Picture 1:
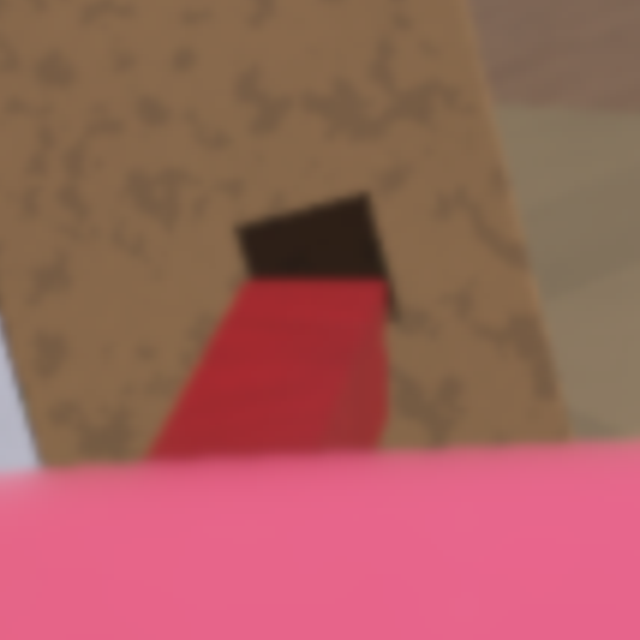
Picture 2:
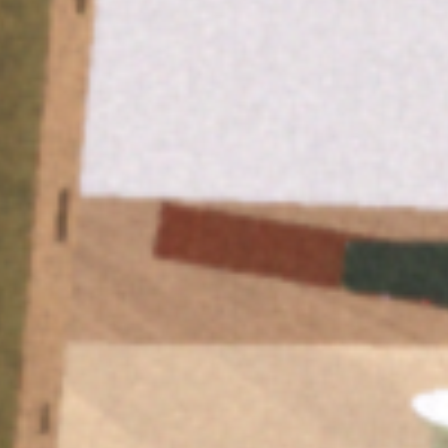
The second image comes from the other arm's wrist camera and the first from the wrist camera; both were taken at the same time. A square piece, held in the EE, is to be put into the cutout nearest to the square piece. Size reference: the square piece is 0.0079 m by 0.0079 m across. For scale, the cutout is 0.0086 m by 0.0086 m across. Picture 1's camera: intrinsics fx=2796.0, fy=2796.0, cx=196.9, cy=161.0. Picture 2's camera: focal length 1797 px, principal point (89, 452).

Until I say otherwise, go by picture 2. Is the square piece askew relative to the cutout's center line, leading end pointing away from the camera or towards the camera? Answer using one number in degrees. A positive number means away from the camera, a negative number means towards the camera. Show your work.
If it were straight, the square piece would be seen about 83° from end-on
It's seen about 70° from end-on
Its tail end leans 83 - 70 = 13° towards the camera, so its leading end points away from the camera
Answer: 13
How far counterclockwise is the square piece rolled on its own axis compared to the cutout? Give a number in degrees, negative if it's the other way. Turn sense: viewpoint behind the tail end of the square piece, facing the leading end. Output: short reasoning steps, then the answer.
Across its leading end, its midline runs from (160, 259) to (170, 204)
Matched to the cutout, that would run from (162, 259) to (168, 204)
So it's rolled about 12° clockwise
Answer: -12
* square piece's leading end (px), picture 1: (317, 347)
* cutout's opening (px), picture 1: (318, 273)
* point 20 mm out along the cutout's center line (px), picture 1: (341, 366)
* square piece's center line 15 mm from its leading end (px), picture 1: (273, 445)
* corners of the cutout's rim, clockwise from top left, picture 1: (232, 225), (368, 190), (402, 321), (267, 356)
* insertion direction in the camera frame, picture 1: [-0.02, -0.21, 0.98]
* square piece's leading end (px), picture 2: (165, 231)
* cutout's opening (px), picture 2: (62, 218)
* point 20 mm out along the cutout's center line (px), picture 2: (199, 234)
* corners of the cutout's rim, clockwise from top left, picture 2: (58, 192), (70, 184), (65, 242), (53, 252)
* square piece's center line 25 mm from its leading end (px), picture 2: (334, 260)
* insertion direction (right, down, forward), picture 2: [-0.98, -0.14, 0.15]
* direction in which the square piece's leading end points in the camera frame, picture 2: [-0.91, -0.20, 0.36]
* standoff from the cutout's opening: 15.2 mm
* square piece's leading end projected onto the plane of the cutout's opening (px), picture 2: (60, 219)
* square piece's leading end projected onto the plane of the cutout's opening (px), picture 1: (301, 278)
